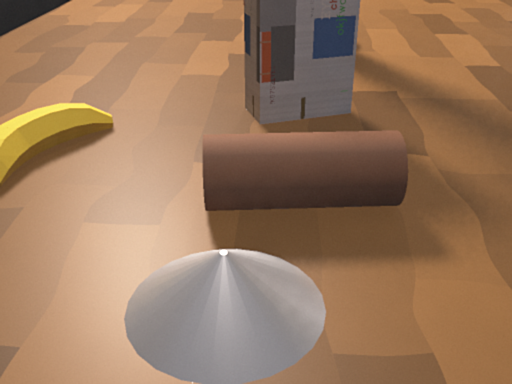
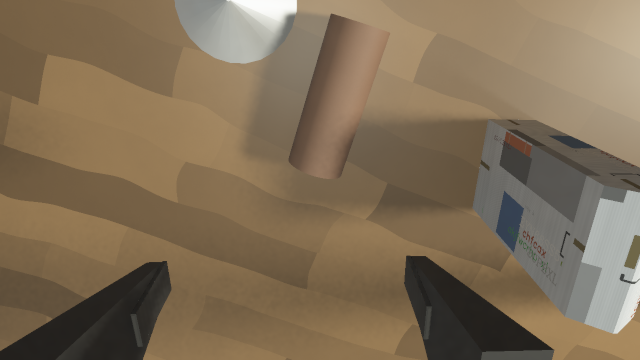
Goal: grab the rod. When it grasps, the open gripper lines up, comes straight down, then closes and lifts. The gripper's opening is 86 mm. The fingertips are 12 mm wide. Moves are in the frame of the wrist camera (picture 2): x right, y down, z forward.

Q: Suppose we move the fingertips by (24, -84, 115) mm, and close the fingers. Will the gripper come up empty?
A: Yes.

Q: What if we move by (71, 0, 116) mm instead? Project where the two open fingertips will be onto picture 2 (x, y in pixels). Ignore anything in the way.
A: (345, 233) and (478, 230)

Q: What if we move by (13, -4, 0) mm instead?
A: (205, 265) and (440, 260)

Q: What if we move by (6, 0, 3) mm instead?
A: (190, 273) and (420, 267)

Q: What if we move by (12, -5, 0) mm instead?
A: (202, 261) and (437, 256)
